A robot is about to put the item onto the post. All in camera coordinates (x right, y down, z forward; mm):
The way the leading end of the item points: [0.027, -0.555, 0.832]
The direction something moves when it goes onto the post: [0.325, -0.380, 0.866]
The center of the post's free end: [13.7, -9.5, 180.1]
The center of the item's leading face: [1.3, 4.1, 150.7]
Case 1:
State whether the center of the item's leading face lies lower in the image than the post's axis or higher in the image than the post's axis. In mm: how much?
Lower, 0.6 mm

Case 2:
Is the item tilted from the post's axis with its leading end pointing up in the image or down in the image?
Up

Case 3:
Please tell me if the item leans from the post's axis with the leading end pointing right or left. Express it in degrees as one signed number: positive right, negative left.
-17

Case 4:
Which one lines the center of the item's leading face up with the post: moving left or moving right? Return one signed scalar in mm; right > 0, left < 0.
1.2
